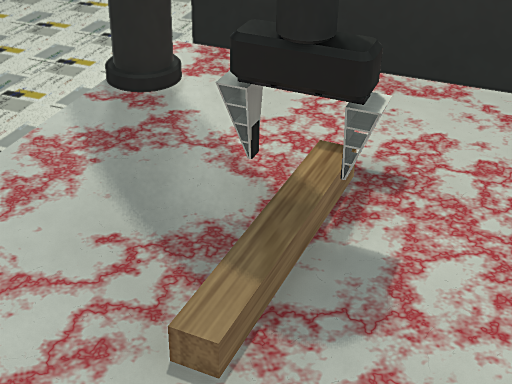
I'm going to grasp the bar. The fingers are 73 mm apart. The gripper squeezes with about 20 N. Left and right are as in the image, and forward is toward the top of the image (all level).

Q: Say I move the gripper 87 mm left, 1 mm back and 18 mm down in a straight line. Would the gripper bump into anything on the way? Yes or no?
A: No
